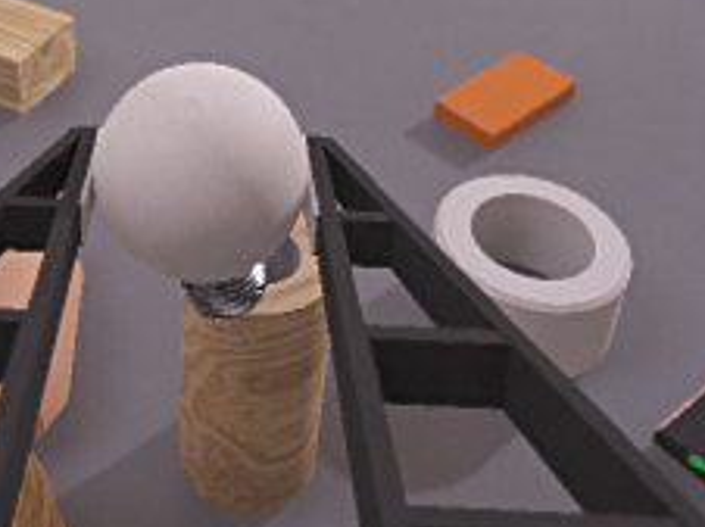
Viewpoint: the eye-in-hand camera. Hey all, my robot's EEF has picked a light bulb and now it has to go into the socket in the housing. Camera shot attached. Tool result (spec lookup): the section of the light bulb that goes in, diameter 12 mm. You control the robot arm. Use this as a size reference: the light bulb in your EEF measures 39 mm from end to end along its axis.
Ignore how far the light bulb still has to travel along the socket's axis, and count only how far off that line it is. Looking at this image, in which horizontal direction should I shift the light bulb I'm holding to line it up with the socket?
To the right.

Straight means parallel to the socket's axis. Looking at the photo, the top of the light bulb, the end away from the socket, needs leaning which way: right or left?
right

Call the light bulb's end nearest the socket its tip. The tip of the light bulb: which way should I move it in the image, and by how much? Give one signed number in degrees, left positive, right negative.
7°

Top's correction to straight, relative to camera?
17° away from the camera.

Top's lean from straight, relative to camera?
17° toward the camera.

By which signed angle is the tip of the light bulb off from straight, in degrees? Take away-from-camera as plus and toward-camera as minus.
+17°

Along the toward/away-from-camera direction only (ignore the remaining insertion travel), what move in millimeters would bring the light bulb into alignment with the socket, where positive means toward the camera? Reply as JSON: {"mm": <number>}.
{"mm": -16.6}

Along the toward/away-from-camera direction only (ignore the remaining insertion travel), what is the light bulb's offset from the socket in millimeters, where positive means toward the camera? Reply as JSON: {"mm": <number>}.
{"mm": 16.6}

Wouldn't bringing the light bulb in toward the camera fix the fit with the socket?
No
